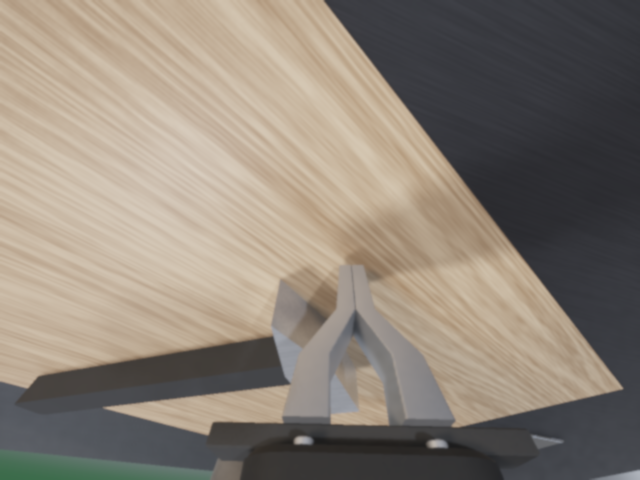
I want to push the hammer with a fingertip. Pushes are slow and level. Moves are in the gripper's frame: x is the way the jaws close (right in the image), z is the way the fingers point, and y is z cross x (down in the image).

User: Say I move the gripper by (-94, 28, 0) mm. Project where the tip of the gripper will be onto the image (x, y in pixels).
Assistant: (182, 313)

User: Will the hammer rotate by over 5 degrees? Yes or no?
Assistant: Yes

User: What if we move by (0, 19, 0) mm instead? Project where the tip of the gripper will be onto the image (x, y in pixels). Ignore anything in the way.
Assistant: (348, 304)
